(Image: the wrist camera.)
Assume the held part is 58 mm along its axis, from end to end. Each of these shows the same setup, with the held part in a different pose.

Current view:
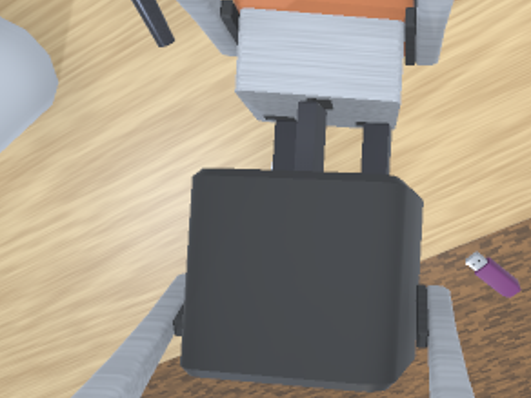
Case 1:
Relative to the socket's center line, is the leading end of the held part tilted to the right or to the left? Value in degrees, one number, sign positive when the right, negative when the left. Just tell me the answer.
0.0
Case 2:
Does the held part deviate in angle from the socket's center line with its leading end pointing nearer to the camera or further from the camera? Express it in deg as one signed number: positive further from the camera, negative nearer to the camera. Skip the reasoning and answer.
0.0
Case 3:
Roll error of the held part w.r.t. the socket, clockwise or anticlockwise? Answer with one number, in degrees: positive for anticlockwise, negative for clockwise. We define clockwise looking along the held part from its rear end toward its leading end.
12.0
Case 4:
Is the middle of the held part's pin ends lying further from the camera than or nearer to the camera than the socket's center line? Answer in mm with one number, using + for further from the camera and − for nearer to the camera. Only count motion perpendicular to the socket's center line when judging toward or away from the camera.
0.1
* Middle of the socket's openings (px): [322, 112]
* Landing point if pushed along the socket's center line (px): [322, 112]

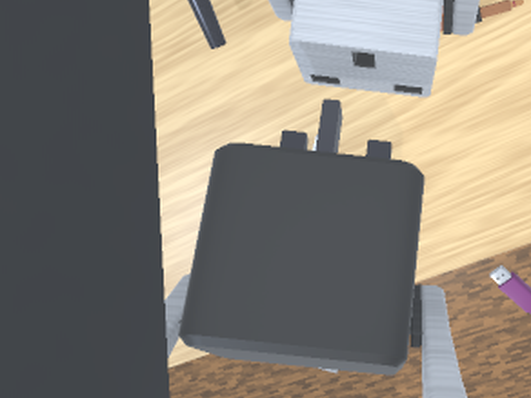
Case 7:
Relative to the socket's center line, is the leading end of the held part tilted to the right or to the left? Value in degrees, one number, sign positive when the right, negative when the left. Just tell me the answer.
0.7
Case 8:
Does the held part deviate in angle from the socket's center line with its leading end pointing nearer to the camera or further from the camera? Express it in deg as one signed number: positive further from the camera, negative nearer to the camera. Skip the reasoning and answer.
10.6
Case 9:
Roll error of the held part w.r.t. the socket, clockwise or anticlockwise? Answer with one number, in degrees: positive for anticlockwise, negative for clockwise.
0.0
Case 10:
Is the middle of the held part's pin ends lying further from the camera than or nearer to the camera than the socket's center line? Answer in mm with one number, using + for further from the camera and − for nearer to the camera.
-1.4
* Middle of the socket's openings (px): [365, 71]
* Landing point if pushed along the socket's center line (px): [342, 66]

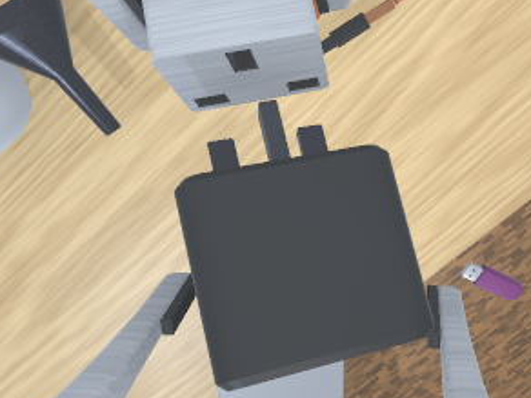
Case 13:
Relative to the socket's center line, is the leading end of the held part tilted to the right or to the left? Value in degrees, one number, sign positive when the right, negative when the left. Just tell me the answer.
-2.8
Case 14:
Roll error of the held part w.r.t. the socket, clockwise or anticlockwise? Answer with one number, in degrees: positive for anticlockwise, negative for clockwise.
-11.6
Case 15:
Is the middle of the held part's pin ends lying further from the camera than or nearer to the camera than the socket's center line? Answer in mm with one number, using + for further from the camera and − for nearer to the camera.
7.2
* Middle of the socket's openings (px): [249, 75]
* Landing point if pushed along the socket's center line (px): [260, 88]

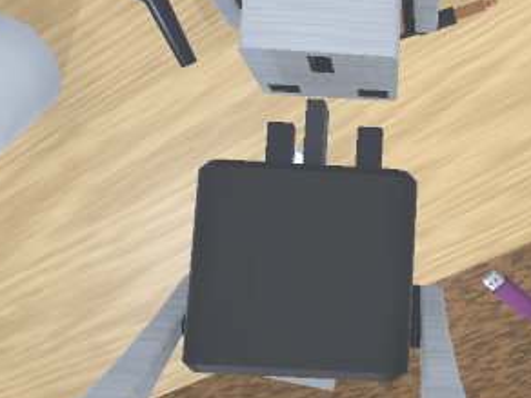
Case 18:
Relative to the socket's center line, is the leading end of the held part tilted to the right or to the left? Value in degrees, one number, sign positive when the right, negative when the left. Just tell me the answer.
0.0
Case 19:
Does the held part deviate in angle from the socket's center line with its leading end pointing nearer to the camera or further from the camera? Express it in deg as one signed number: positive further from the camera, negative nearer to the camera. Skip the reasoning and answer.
0.0
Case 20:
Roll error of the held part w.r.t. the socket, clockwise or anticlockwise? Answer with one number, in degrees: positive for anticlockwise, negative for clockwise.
0.0
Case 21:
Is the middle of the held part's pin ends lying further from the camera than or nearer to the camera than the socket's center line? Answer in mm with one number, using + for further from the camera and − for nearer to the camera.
0.0
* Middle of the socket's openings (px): [324, 77]
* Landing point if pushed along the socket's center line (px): [324, 77]

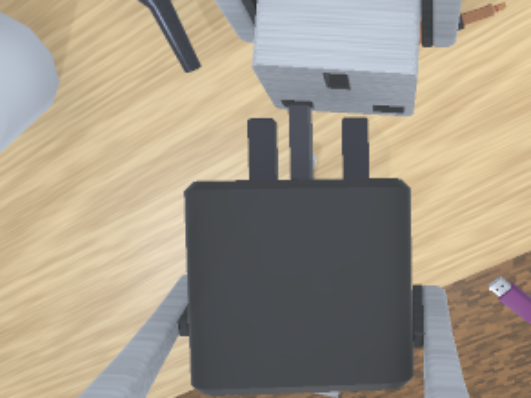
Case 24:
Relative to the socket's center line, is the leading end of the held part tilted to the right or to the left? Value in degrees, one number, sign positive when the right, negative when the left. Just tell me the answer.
-5.2
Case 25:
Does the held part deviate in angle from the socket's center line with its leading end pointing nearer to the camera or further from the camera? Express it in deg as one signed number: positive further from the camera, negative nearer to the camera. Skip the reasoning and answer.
-7.8
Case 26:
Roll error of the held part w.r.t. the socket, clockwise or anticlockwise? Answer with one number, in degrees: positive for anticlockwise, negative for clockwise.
-2.0
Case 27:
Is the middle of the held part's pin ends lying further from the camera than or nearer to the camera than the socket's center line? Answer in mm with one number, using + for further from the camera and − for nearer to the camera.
-0.7
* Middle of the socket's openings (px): [340, 93]
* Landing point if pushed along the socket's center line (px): [306, 88]

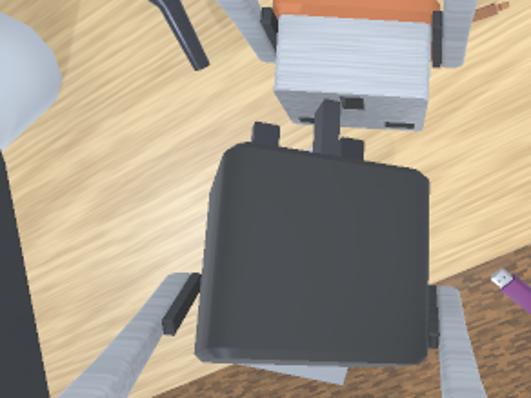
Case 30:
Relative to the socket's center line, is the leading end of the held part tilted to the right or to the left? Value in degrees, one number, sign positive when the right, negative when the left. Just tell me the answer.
-0.6
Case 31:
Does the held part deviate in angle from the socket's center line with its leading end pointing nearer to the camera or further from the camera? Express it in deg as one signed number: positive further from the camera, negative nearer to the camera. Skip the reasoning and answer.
9.2
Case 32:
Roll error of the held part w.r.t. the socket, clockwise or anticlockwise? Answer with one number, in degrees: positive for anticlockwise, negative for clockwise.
-21.2
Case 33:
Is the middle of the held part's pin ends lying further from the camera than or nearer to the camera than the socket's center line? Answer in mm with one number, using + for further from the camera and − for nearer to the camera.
1.2
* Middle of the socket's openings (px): [354, 112]
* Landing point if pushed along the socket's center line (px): [319, 111]

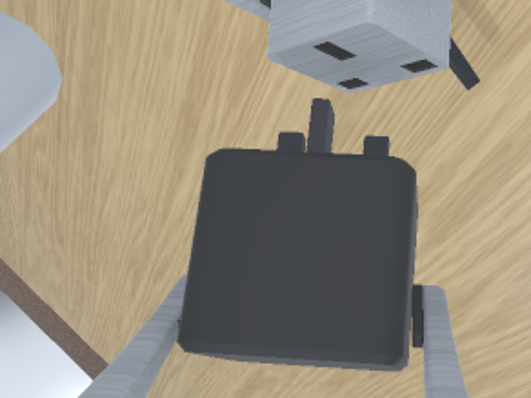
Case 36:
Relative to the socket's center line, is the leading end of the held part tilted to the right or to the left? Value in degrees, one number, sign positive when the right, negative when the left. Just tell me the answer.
2.0
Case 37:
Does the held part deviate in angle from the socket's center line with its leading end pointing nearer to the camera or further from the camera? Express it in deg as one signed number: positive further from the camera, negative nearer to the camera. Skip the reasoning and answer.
8.3
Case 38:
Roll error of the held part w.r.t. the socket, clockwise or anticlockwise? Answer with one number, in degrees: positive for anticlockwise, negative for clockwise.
-36.9
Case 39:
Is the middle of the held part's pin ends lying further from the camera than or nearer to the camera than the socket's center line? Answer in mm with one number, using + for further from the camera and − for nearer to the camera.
5.7
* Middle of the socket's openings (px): [358, 62]
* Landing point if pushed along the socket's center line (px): [332, 69]

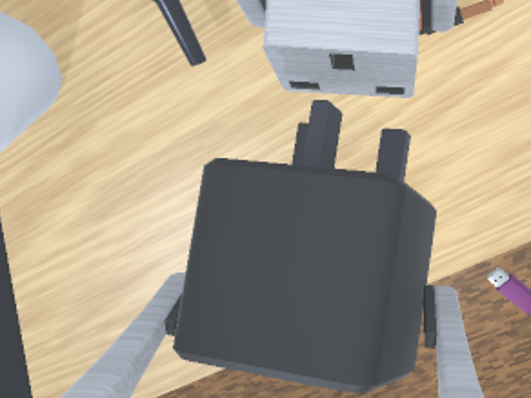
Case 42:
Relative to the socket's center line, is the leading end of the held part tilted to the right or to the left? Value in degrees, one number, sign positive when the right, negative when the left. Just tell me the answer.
5.1
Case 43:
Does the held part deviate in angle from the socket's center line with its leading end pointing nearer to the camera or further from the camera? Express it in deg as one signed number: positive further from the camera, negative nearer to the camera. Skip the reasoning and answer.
-2.1
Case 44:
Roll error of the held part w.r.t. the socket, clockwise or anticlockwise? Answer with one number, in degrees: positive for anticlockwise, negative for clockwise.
16.2
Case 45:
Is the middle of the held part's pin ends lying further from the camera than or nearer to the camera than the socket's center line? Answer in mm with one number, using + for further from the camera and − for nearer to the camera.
-5.3
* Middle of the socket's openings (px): [344, 74]
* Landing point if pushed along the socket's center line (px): [343, 65]
